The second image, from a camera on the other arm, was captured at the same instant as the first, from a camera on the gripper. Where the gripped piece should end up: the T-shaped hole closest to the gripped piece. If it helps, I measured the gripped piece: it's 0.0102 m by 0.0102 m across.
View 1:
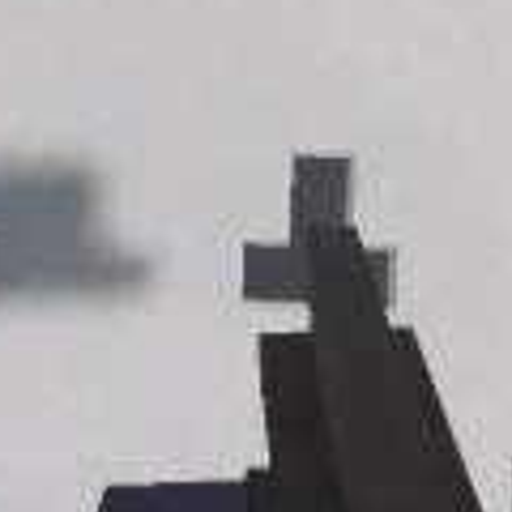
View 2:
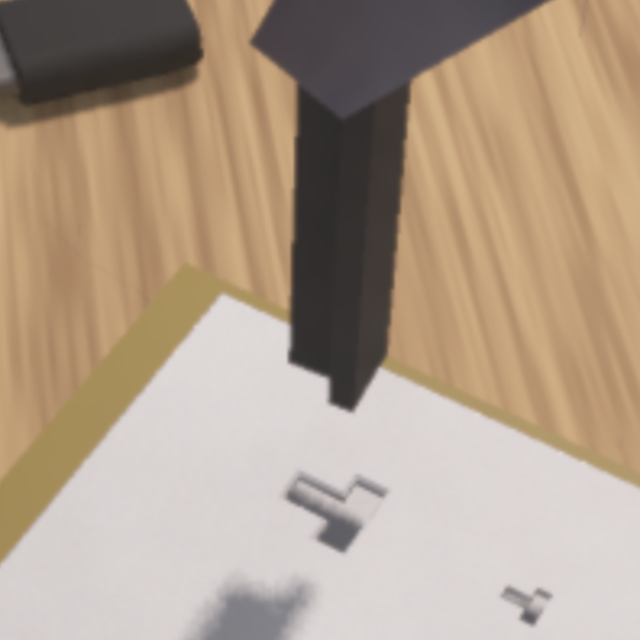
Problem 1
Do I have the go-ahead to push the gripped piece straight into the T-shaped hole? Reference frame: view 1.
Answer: No. Twist the gripped piece 5° clockwise, as seen from its back end. Then guide it straight in.
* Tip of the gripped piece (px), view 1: (333, 303)
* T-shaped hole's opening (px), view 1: (318, 231)
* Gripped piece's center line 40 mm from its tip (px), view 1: (375, 462)
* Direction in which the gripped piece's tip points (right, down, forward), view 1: [-0.01, 0.01, 1.00]
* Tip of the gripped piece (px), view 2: (332, 368)
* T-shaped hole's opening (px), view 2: (327, 503)
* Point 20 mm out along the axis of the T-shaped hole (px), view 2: (333, 408)
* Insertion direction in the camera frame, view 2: [0.01, 0.67, 0.74]
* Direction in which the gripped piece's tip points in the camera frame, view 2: [0.01, 0.67, 0.74]
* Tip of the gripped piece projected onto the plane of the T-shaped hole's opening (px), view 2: (324, 503)
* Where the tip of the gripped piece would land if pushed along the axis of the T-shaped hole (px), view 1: (314, 227)
